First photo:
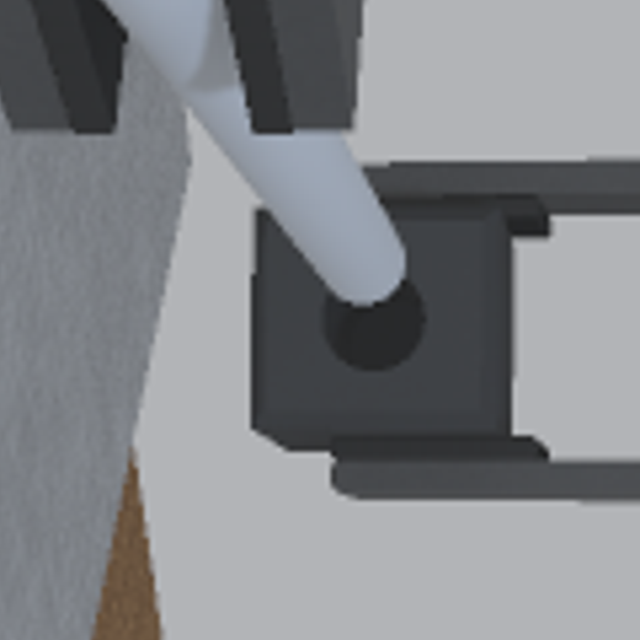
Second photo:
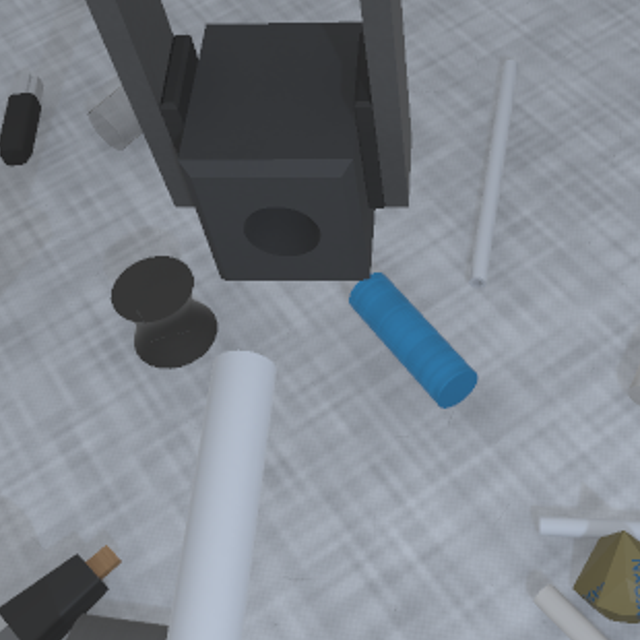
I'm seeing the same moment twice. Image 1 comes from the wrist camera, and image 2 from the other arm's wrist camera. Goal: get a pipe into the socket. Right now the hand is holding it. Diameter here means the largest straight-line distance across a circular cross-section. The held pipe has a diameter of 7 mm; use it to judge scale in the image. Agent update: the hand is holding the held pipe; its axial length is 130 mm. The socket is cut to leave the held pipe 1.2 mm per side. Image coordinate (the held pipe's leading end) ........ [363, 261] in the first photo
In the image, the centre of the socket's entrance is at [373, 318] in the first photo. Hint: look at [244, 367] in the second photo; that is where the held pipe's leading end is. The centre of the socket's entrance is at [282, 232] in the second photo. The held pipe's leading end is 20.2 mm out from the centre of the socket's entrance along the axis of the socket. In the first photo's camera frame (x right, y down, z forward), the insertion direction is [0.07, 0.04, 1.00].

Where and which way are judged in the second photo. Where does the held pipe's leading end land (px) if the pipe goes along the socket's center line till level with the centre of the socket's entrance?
[265, 224]
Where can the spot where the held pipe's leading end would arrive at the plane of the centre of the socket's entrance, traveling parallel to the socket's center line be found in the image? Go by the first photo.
[389, 298]
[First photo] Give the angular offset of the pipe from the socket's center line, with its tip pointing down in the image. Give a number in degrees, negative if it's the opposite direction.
0
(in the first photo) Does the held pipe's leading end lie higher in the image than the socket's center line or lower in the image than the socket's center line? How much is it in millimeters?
higher, 1.8 mm
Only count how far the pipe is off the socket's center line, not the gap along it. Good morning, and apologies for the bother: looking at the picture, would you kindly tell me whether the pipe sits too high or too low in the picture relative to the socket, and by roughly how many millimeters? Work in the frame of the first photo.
Too high, by 1.8 mm
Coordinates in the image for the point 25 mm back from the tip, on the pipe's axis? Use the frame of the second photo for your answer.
[212, 584]
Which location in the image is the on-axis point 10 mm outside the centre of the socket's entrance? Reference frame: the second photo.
[273, 299]
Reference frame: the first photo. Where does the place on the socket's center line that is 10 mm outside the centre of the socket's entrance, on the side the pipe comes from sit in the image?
[360, 302]
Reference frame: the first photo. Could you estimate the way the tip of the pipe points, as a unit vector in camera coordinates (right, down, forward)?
[0.06, 0.04, 1.00]
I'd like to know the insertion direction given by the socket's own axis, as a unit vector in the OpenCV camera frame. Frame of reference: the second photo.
[0.04, -0.87, 0.50]
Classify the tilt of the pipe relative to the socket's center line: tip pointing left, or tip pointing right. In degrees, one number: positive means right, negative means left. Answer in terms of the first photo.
0
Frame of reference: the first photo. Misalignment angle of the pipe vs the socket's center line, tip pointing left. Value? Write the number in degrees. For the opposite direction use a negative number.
0
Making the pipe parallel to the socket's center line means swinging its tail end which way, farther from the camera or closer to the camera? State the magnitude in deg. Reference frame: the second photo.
0°
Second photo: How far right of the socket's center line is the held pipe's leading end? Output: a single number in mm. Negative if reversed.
-2.1
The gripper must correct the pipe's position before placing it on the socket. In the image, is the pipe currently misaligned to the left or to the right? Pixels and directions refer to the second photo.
To the left
